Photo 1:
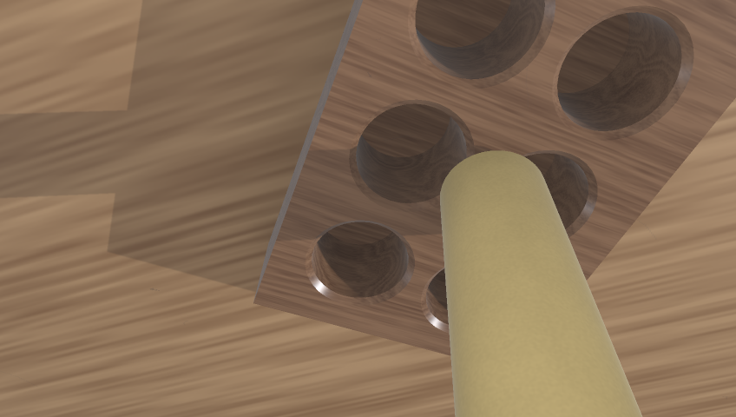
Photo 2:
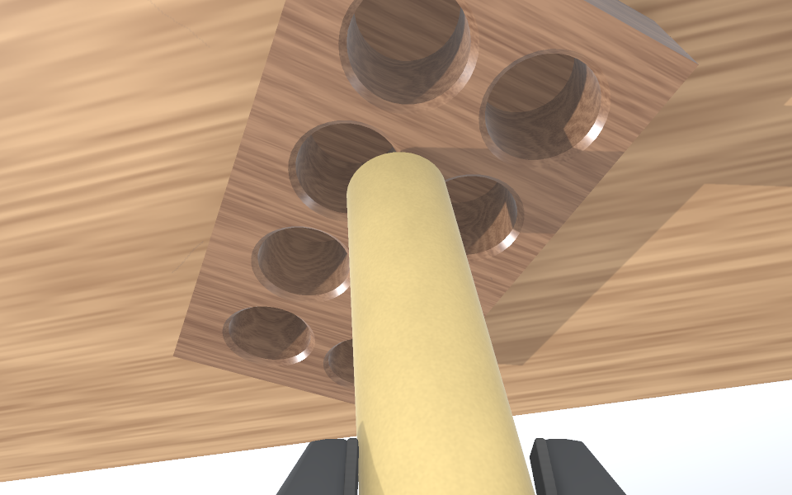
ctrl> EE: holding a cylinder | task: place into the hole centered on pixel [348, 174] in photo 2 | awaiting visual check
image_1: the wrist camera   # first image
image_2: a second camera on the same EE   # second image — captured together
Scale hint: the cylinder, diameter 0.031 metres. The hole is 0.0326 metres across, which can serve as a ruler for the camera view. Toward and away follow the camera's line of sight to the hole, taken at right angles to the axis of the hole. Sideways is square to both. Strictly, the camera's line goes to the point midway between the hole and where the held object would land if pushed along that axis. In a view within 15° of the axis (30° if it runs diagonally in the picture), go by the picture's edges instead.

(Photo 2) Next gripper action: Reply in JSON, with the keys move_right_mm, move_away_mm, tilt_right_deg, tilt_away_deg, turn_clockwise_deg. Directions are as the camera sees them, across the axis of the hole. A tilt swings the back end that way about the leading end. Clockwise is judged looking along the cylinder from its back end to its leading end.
{"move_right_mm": -15.1, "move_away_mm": -4.4, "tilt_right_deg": -5, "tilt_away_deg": 1, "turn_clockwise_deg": 0}

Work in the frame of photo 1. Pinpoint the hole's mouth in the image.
(537, 203)

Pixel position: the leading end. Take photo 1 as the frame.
(491, 193)

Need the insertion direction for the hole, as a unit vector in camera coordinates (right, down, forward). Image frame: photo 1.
[-0.01, -0.54, 0.84]

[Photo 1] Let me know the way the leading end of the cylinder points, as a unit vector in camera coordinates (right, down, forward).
[0.08, -0.55, 0.83]

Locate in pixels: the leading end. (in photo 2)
(396, 192)

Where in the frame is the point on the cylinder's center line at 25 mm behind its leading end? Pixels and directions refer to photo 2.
(404, 243)

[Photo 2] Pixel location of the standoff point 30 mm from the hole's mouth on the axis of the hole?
(340, 236)

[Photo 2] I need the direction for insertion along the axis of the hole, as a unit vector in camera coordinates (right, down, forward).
[0.00, -0.67, 0.75]

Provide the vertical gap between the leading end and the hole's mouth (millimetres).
1

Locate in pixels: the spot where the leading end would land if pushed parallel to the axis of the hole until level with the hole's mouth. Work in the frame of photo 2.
(396, 190)

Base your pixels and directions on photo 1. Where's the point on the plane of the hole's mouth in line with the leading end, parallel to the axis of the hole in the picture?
(490, 190)
